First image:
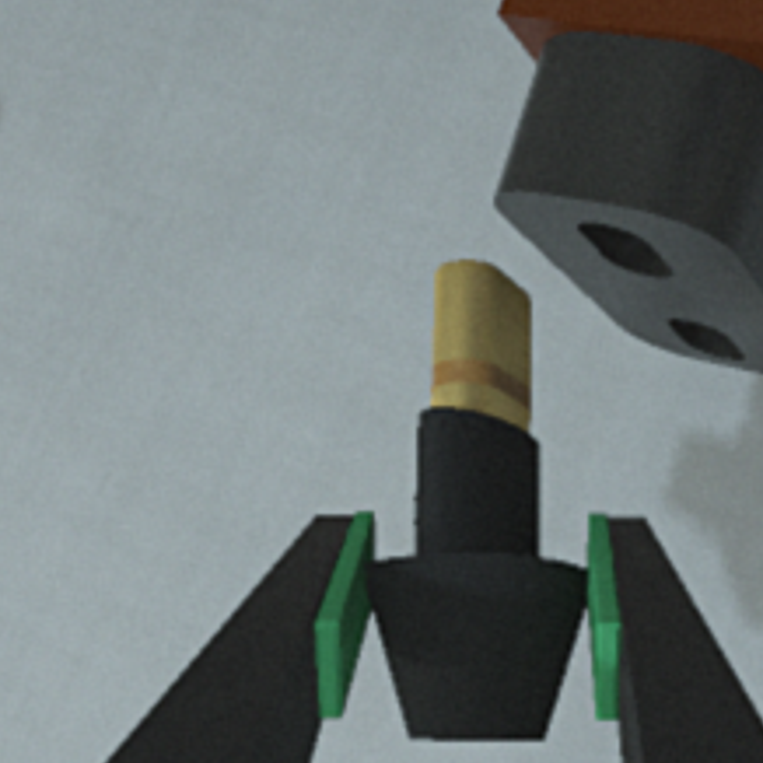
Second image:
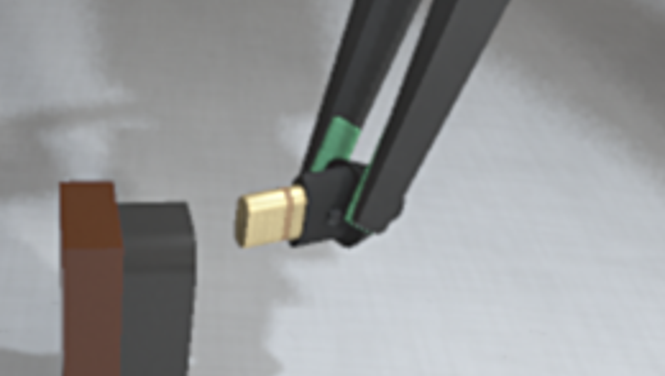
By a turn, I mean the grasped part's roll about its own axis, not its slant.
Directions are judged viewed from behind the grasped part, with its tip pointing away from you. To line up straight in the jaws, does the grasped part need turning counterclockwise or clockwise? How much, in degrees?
22 deg clockwise

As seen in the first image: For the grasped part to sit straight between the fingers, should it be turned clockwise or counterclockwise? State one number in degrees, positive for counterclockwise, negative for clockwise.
-22

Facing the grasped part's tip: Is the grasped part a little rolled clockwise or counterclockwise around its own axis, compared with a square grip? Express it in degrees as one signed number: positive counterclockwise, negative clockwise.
-22

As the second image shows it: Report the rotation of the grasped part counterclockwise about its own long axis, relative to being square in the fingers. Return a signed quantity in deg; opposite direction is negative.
-22
